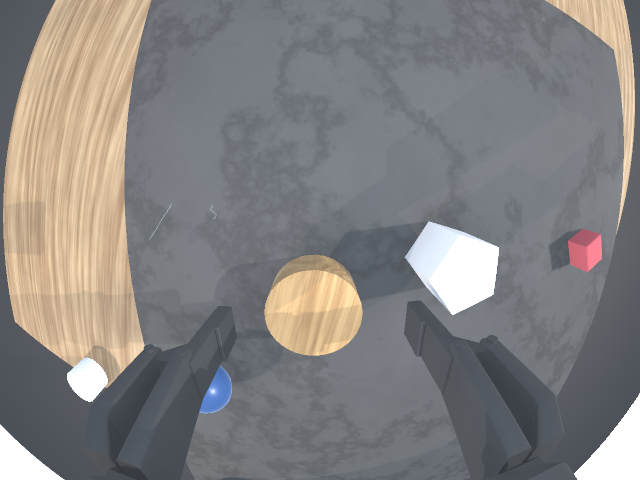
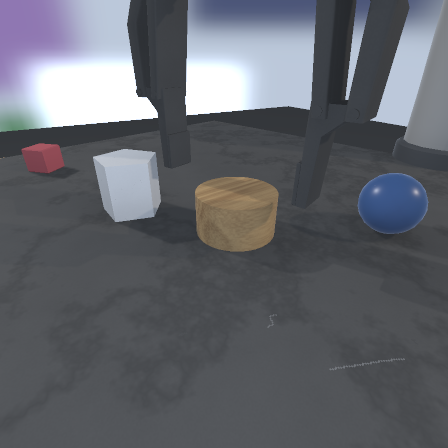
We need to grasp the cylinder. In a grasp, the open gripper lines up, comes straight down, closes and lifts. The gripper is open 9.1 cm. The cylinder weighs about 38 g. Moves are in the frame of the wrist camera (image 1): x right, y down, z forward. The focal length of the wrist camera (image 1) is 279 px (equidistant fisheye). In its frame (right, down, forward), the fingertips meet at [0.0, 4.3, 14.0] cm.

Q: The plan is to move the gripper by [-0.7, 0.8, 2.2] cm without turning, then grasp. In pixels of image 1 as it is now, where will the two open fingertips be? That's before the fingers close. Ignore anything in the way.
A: [234, 324] and [382, 321]

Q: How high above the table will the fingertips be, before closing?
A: 1.6 cm

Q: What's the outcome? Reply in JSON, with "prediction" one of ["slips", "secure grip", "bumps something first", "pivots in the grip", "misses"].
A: {"prediction": "secure grip"}
